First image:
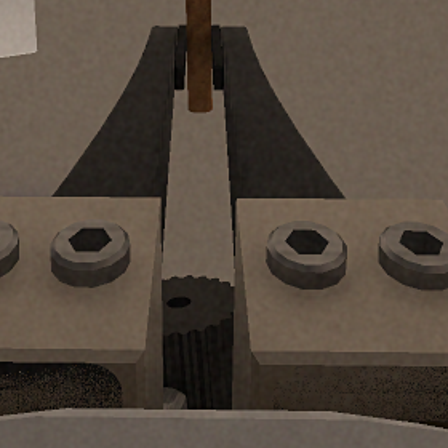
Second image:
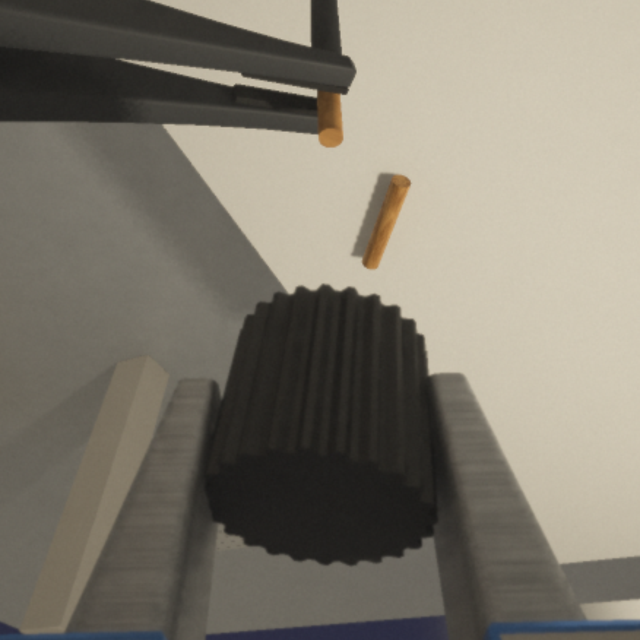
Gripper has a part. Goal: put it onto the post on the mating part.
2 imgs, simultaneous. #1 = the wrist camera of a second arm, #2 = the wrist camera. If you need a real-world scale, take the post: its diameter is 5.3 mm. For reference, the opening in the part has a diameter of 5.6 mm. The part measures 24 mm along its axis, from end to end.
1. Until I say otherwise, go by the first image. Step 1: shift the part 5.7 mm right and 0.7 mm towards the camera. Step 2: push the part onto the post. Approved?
Not yet. Swing the part's back end 4° left and 8° away from the camera, pivoting on its leading end. Then make that move, and push it straight on.
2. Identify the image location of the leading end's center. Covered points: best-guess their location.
[178, 302]
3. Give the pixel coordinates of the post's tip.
[200, 109]
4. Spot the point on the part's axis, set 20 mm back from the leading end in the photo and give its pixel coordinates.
[186, 390]
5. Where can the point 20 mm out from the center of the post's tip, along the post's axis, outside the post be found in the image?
[201, 196]
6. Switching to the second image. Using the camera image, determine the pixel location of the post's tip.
[330, 138]
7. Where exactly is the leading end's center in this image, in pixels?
[332, 349]
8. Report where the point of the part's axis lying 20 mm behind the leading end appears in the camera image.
[319, 481]
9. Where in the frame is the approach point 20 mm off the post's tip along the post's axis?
[334, 207]
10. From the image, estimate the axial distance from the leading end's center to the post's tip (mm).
45.4 mm
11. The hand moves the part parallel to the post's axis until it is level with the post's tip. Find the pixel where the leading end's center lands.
[324, 158]
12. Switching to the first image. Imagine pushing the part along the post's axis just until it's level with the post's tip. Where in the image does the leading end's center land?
[174, 108]
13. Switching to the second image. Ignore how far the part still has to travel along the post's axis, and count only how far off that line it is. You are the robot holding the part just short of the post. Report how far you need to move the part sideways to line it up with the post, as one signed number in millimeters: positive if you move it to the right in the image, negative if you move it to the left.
+1.5 mm
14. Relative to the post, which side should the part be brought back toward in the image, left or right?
Right
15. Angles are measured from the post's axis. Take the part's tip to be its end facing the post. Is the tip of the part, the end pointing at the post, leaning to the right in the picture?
Yes
